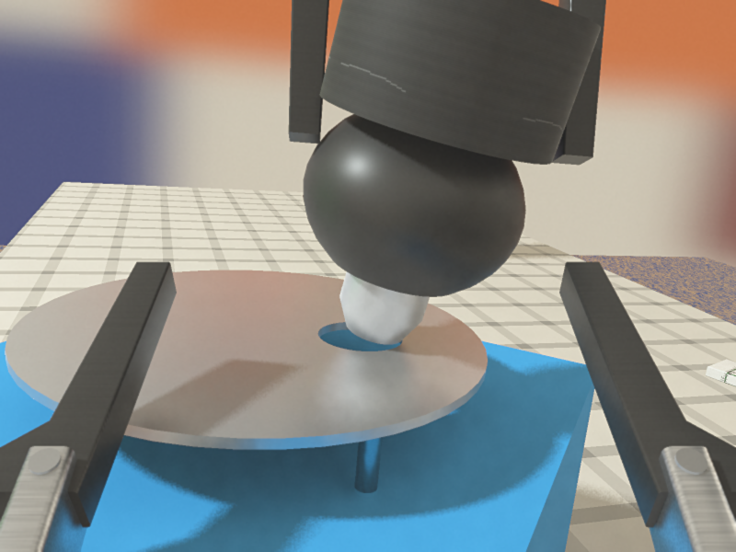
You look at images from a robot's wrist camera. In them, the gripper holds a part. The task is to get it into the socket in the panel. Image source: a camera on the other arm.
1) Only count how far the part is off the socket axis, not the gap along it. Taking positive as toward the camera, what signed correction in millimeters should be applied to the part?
-1.5 mm
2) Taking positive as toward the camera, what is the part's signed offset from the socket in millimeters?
+1.5 mm
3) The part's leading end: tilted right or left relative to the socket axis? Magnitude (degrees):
11° left
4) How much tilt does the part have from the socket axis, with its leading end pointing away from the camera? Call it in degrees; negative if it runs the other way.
+5
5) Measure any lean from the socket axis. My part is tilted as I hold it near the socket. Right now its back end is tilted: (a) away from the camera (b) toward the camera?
b
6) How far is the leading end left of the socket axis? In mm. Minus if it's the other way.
-3.6
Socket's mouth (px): (360, 335)
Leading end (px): (374, 330)
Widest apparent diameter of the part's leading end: 58 px
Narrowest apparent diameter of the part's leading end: 23 px
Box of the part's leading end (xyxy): [346, 316, 402, 344]
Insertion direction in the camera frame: [-0.08, 0.96, 0.25]
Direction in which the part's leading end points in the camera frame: [-0.26, 0.91, 0.33]
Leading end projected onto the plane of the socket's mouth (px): (373, 338)
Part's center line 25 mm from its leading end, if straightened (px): (382, 239)
